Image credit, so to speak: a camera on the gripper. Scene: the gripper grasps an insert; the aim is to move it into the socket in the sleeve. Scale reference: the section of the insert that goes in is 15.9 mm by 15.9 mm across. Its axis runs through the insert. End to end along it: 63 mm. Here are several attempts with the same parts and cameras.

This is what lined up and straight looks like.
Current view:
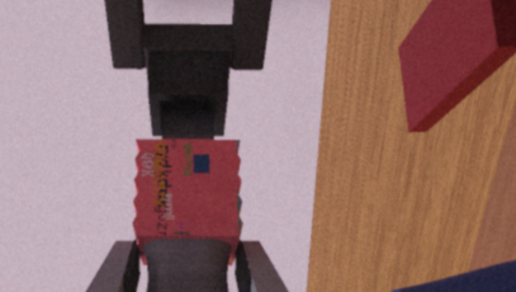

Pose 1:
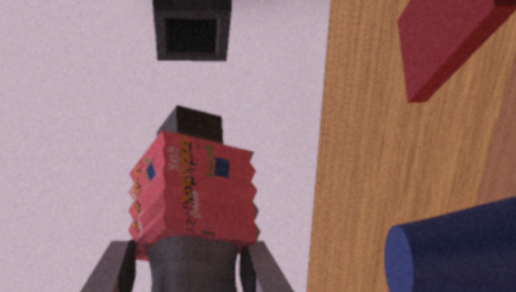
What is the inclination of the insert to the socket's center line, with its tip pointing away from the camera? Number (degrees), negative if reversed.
1
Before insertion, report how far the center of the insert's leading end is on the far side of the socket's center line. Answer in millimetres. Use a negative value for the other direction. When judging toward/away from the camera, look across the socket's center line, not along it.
5.2
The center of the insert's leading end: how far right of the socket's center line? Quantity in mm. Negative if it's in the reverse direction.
-1.1
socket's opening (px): (192, 38)
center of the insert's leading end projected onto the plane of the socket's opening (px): (188, 48)

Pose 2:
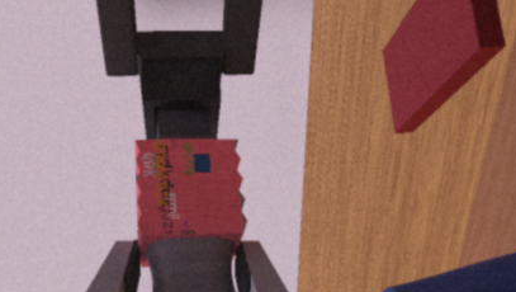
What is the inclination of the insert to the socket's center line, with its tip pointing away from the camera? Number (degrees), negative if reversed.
1
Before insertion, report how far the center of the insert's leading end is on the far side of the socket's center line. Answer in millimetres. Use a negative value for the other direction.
-2.3
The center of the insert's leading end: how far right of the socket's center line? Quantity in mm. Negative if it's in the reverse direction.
0.0
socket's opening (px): (181, 122)
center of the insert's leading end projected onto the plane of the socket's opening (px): (181, 118)

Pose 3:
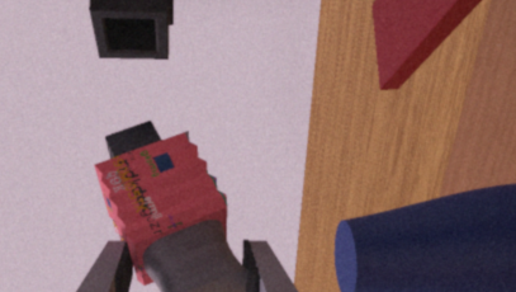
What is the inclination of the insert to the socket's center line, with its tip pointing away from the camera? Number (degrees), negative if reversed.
16
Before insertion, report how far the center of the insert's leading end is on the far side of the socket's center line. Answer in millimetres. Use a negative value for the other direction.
10.4
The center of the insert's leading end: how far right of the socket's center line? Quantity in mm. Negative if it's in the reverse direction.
1.2
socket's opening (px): (131, 36)
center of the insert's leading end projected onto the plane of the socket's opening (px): (134, 56)

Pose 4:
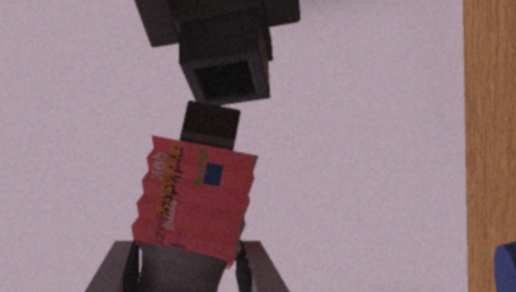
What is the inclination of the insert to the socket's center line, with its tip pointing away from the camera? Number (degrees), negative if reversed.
-12
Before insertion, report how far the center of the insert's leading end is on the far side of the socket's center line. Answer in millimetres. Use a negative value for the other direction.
-2.3
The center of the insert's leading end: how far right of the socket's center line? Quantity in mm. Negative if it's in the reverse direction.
-4.1
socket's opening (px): (226, 82)
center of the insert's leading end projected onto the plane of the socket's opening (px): (213, 78)

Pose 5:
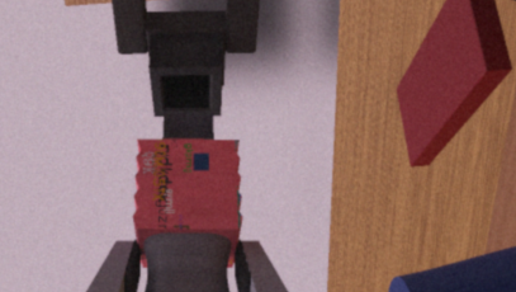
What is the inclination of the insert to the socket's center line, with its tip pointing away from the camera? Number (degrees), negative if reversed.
-1
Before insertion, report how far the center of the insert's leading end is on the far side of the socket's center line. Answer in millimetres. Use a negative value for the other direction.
-2.8
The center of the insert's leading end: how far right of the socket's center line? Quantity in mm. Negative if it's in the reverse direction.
0.7
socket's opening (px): (186, 93)
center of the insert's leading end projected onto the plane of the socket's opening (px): (188, 88)

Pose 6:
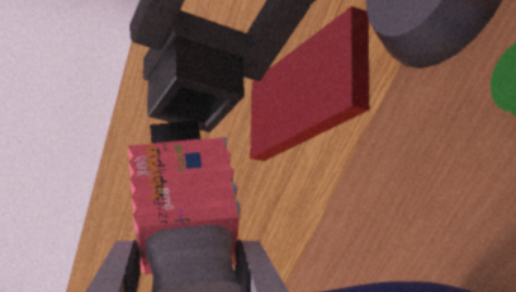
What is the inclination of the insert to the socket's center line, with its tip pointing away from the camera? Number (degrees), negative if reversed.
13
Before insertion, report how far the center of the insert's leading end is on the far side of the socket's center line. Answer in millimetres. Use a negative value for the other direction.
5.0
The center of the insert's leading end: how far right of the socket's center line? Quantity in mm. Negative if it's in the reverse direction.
-6.6
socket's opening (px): (194, 107)
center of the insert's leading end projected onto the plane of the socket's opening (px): (174, 115)

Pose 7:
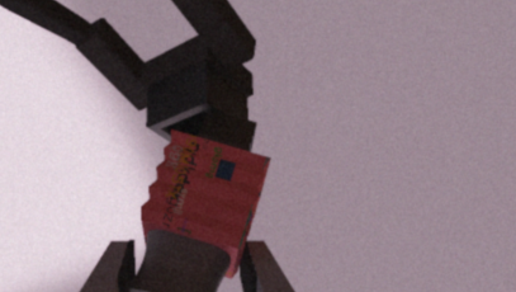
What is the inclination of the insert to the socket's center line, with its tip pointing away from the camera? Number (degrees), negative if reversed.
2
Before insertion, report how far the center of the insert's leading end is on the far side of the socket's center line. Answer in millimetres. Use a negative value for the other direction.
-5.4
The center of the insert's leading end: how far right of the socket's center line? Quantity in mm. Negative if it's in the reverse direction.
10.8
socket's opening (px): (198, 131)
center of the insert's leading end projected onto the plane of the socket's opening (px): (230, 122)
